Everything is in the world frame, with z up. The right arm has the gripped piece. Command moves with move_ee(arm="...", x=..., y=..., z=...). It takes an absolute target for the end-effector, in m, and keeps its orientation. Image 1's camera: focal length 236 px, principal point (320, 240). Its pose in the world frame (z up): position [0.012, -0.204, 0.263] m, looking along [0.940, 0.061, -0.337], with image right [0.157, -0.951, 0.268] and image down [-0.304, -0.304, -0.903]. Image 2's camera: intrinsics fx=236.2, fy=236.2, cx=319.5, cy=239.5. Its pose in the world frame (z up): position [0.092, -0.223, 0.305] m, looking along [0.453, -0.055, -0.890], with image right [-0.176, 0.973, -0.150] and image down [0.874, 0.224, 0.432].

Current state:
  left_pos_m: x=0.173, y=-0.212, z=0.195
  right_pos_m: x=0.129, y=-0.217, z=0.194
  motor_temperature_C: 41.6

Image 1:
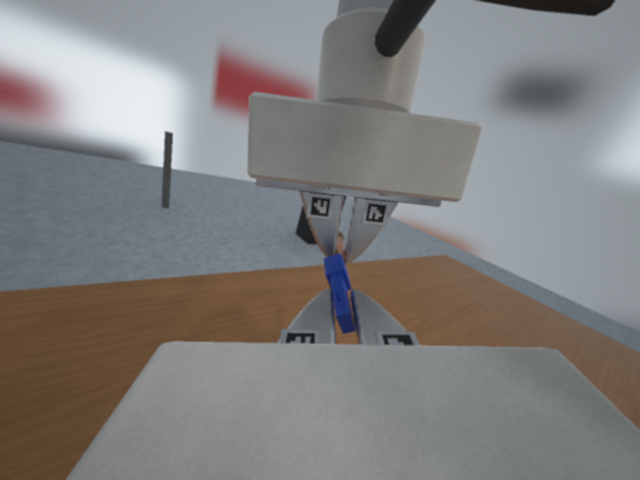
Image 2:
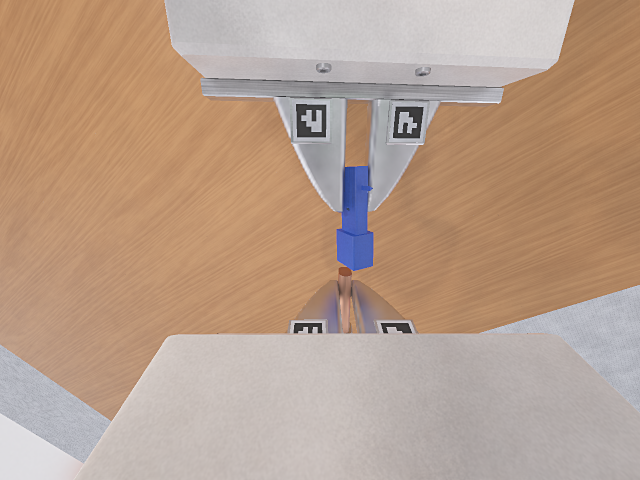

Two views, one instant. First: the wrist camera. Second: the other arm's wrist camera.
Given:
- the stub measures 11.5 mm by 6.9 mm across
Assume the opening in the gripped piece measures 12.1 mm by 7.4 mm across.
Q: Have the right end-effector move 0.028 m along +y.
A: move_ee(arm="right", x=0.129, y=-0.189, z=0.194)
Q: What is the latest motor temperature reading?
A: 41.6 C
